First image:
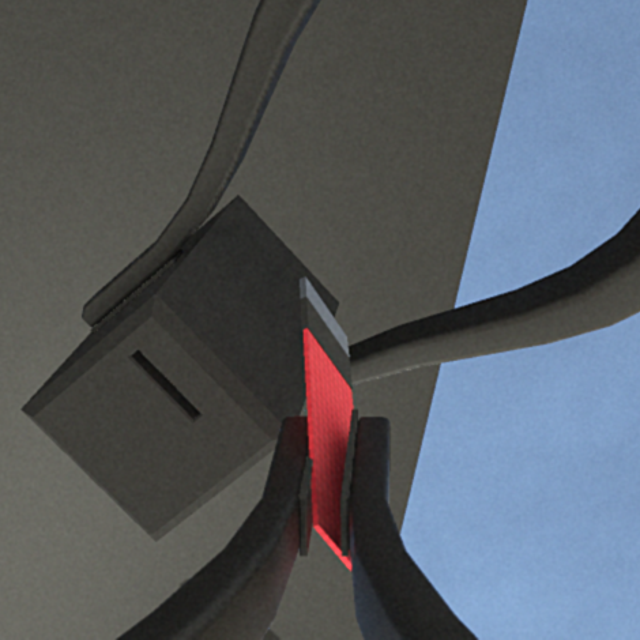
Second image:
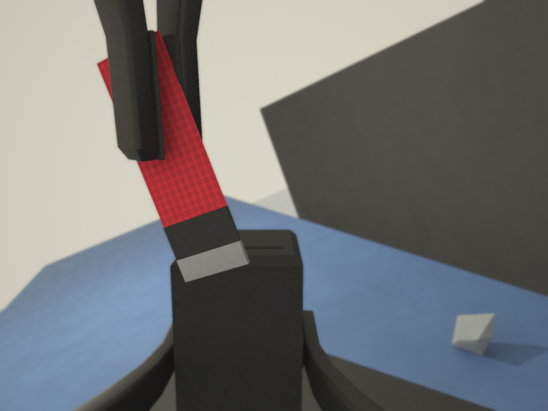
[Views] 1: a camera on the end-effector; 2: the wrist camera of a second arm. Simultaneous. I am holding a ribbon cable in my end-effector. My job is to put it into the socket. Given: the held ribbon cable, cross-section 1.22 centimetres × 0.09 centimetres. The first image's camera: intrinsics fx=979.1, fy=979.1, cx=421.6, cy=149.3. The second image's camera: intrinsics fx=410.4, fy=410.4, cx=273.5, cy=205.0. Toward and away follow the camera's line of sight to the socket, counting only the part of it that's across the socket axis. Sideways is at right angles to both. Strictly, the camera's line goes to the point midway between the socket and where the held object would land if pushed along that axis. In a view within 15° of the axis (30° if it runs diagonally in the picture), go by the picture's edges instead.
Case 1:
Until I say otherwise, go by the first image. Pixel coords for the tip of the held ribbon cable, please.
(323, 308)
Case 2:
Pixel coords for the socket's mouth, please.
(165, 385)
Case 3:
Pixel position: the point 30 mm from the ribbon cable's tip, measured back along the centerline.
(338, 489)
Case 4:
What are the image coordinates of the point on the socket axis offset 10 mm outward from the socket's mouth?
(141, 421)
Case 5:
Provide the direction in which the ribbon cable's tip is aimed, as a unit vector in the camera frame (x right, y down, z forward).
[-0.14, -0.52, 0.84]
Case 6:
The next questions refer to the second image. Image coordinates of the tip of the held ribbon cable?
(216, 272)
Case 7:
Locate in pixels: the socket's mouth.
(255, 247)
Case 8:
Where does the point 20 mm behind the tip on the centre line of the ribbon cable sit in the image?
(171, 159)
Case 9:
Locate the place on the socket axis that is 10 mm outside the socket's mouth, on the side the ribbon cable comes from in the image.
(254, 205)
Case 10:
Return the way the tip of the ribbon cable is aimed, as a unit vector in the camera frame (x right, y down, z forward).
[0.35, 0.93, 0.10]
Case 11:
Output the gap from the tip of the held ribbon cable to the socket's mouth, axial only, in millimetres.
3.1 mm
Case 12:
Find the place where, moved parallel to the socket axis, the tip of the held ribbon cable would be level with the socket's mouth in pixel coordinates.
(217, 290)
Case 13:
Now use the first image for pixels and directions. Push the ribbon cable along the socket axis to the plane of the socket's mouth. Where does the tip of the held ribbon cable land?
(327, 299)
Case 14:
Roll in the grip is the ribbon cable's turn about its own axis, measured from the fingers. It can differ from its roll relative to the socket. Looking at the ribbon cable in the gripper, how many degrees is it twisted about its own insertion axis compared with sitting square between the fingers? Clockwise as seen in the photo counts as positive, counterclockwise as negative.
-25°
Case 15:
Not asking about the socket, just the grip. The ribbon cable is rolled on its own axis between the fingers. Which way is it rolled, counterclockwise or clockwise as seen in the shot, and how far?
Counterclockwise, 25°
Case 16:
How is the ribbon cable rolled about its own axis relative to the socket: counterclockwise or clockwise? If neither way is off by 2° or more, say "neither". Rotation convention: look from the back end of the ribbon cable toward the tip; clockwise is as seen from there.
clockwise
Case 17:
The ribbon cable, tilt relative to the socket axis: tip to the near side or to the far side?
near side
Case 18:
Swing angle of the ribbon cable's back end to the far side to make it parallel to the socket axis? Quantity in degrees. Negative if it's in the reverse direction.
-10
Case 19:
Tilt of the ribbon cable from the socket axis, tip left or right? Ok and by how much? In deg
left, 18°
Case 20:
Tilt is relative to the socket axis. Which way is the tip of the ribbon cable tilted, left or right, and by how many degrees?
Left, 18 degrees
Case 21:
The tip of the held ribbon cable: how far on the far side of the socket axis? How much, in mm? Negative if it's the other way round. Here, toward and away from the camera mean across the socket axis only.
-23.2
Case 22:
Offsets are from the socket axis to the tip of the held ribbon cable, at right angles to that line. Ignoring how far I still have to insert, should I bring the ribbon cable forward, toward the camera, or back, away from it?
I should bring it back.
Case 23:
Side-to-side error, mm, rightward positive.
14.2 mm
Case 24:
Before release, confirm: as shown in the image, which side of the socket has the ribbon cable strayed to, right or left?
Right
